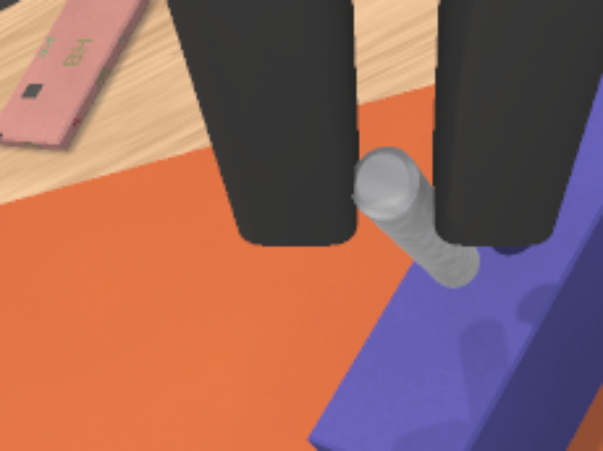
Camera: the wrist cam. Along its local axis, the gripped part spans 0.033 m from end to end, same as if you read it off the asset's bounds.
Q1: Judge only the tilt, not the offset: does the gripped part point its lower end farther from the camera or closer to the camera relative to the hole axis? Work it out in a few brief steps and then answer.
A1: If it were straight, the gripped part would be seen about 42° from end-on
It's seen about 15° from end-on
Its rear end leans 42 - 15 = 27° closer to the camera, so its lower end points farther from the camera
Final answer: farther
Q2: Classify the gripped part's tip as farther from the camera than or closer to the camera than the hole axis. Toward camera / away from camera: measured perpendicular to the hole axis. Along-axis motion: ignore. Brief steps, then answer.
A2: Lower end at (455, 263), hole at (513, 235)
Gap along the axis ≈ 9.6 mm
Pushed straight in, it lands at (479, 312)
Its miss has a component of 55.0 px closer to the camera
Scale that way ≈ 6.42 px/mm
Offset = 55.0 / 6.42 = 8.6 mm
Final answer: closer
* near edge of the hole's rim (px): (521, 252)
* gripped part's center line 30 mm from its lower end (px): (392, 191)
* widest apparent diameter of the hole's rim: 49 px
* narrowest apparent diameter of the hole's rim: 37 px
